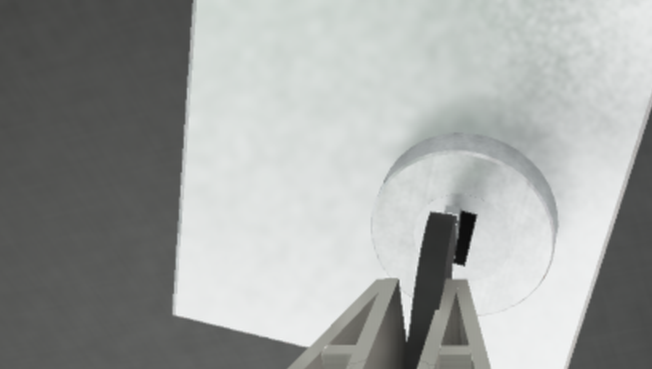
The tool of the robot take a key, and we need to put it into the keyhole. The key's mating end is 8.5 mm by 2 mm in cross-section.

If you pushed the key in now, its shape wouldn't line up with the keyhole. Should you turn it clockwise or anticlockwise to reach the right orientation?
Turn it clockwise.

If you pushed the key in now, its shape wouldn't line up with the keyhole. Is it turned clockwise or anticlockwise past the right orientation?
It's turned anticlockwise past it.

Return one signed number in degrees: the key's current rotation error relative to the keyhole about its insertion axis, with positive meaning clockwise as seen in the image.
-6

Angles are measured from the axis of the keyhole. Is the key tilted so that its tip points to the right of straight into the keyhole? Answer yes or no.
no

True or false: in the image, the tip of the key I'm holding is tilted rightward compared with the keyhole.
False

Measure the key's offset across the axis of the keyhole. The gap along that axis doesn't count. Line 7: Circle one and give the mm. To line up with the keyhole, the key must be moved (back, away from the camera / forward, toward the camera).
Back, away from the camera, 3.5 mm

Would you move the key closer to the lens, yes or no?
No

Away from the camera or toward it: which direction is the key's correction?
Away from the camera.

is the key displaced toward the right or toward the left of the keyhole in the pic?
toward the left

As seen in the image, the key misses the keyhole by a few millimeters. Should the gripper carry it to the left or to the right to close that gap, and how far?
To the right, 2.3 mm

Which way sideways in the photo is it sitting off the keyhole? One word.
left

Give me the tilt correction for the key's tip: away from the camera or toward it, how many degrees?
Toward the camera, 2°
